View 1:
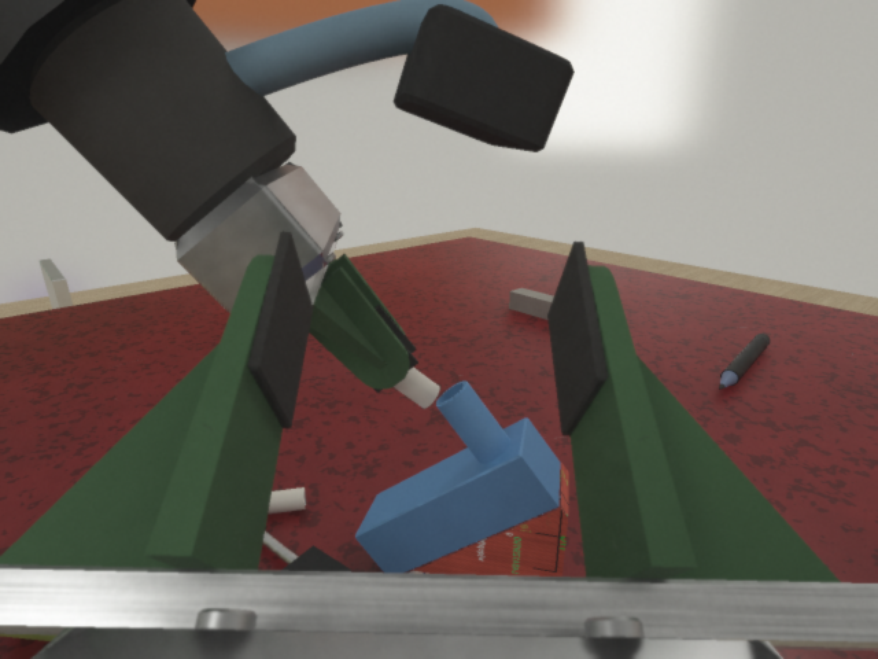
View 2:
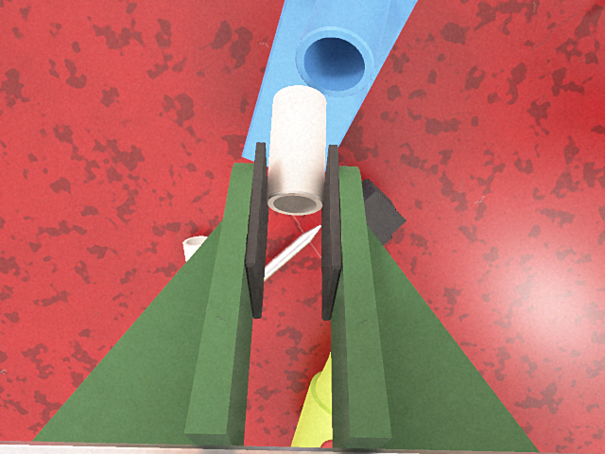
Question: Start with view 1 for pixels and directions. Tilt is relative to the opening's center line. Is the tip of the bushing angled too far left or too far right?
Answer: Too far right

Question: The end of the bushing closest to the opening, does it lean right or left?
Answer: It leans right.

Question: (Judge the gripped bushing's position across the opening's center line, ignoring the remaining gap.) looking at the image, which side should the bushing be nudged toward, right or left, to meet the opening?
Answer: right

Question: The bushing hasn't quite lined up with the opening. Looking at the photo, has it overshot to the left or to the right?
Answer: It has overshot to the left.

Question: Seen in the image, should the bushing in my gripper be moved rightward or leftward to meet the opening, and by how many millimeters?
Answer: Rightward, 6.9 mm

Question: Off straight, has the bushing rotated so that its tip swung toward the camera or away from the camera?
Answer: Away from the camera

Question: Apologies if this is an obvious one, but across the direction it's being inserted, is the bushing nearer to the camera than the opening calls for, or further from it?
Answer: further

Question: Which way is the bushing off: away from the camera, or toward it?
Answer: away

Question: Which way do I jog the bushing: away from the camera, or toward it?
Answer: toward
